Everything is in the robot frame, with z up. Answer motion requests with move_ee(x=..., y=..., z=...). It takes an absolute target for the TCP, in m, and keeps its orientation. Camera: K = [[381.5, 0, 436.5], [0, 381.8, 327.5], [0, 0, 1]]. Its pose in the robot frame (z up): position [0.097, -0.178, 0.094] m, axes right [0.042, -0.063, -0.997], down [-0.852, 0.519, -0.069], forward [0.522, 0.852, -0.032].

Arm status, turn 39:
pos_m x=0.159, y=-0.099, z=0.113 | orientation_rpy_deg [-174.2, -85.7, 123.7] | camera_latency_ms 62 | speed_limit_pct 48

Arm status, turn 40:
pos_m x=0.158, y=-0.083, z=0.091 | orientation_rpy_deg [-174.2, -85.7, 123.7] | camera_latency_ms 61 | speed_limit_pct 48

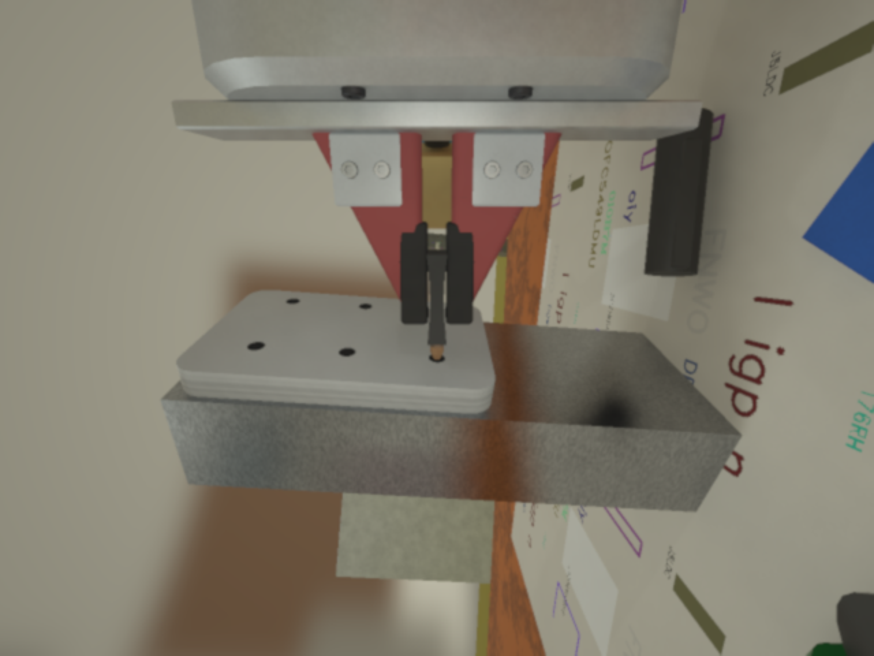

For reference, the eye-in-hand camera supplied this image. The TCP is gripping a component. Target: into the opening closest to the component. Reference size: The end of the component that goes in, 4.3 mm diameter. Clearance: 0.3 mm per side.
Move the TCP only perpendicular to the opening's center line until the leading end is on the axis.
move_ee(x=0.159, y=-0.082, z=0.091)

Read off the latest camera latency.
61 ms
